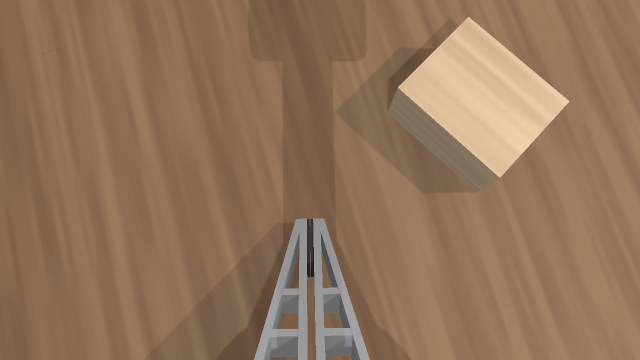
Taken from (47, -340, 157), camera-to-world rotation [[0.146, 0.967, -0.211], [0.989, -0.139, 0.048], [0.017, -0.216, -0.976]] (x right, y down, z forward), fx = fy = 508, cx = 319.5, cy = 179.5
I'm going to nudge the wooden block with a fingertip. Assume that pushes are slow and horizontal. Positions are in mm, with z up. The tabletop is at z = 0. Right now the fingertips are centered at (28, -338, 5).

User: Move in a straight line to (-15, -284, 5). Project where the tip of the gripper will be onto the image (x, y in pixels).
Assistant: (455, 72)

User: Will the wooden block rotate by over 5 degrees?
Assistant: Yes
